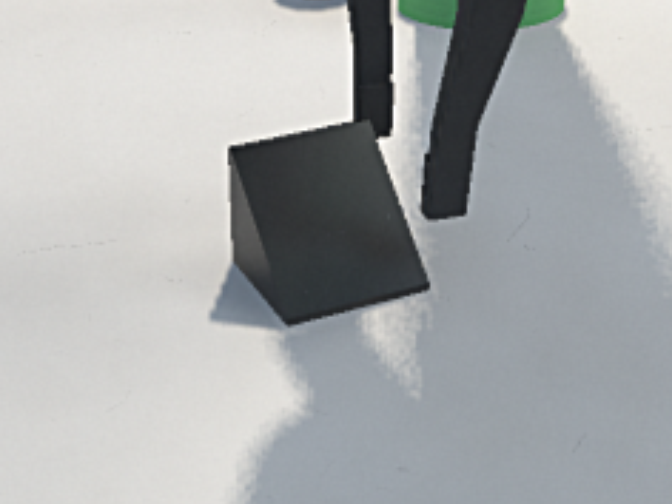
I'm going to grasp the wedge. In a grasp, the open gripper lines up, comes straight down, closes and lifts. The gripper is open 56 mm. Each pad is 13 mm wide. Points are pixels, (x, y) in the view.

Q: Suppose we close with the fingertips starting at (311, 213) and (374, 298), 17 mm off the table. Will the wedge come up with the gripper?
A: No.
